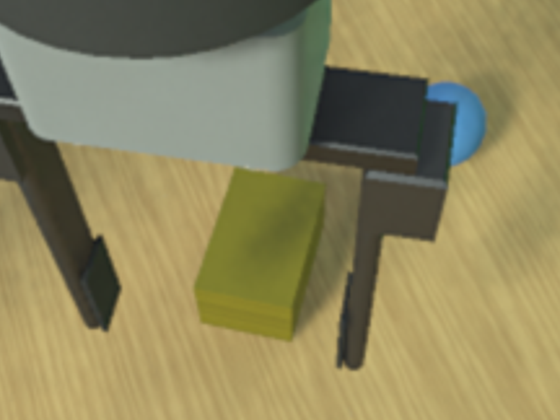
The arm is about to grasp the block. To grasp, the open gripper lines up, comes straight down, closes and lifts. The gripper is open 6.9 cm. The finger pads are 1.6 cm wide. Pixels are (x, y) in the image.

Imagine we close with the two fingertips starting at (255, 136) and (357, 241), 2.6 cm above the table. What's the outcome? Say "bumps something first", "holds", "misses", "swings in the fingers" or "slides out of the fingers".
slides out of the fingers
